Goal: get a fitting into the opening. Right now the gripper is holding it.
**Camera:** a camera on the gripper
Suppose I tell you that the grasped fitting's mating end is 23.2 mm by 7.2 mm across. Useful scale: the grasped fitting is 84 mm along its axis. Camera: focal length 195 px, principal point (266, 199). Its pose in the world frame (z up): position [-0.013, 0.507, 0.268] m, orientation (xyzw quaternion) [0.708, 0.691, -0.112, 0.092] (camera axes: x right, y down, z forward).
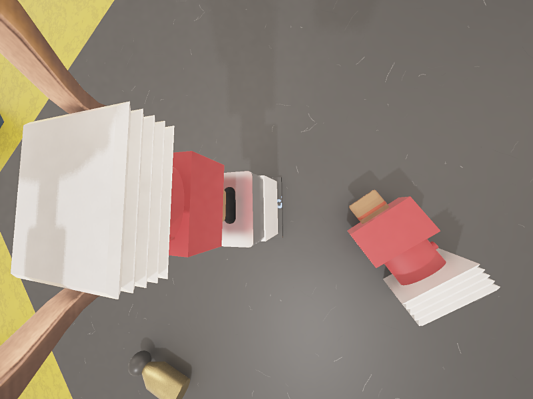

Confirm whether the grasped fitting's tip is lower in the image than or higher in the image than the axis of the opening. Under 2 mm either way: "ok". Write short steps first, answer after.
Leading end at (221, 205), opening at (229, 205)
Gap along the axis ≈ 0.5 mm
Pushed straight in, it lands at (221, 205)
Its miss has a component of 0.3 px toward the bottom of the picture
Scale that way ≈ 1.47 px/mm
Offset = 0.3 / 1.47 = 0.2 mm
Final answer: ok
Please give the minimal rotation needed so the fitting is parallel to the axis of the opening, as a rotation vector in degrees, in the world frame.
[-1, 2, 0]
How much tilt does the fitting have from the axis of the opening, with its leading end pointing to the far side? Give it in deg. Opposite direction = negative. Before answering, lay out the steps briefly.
Leading end at (221, 205)
50 mm back along its center line: (160, 202)
If it were straight, that would be at (162, 206)
The difference has a component of 1.8 px to the far side
At about 1.85 px/mm, that's 1.8 / 1.85 = 1.0 mm
Its back end leans asin(1.0 / 50) = 1° that way, so its leading end points to the near side
Final answer: -1
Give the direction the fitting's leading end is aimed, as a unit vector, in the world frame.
[0.03, 0.02, -1.00]
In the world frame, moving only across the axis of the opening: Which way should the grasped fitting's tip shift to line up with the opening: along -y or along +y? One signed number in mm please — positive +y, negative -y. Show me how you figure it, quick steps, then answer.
Move toward the bottom of the picture ≈ -0.2 mm, along [1.00, -0.01, 0.00]
Move to the far side ≈ -6.0 mm, along [-0.01, -1.00, 0.00]
y: -0.2 × -0.01 + -6.0 × -1.0 = 6.0 mm
Final answer: 6.0
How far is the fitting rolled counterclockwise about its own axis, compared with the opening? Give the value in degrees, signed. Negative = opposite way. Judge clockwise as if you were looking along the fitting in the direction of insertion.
-2
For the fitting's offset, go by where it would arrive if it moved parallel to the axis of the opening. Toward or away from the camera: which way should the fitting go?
Toward the camera
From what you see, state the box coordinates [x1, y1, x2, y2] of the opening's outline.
[223, 186, 235, 223]
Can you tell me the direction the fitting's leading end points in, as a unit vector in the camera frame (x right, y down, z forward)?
[0.31, 0.06, 0.95]
